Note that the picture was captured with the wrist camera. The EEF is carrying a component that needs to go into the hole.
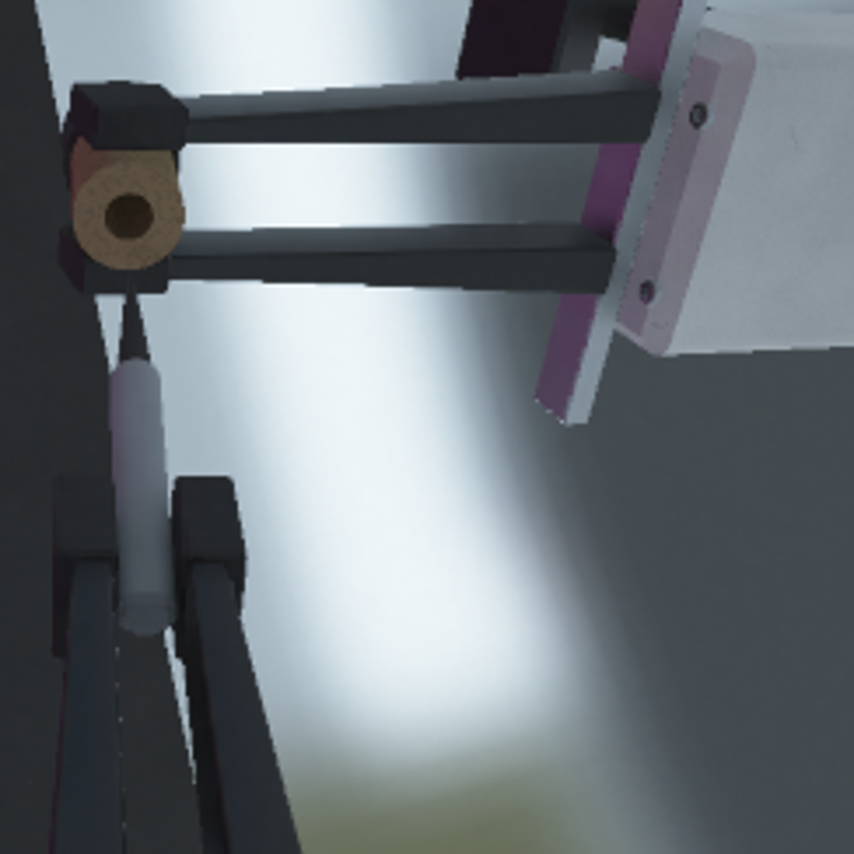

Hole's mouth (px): [128, 217]
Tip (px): [130, 275]
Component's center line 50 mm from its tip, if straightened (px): [149, 422]
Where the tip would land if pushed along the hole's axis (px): [126, 245]
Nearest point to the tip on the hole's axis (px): [133, 246]
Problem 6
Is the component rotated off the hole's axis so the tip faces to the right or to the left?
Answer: Right
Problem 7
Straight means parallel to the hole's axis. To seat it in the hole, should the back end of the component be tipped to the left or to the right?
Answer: right
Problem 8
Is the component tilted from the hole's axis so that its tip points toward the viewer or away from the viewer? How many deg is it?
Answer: Toward, 9 degrees
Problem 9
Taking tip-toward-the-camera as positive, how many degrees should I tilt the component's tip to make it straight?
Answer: -9 degrees
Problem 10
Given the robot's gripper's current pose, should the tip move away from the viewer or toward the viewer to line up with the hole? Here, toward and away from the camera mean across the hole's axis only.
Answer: Toward
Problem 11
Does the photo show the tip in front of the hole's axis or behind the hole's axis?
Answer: Behind
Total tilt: 9 degrees
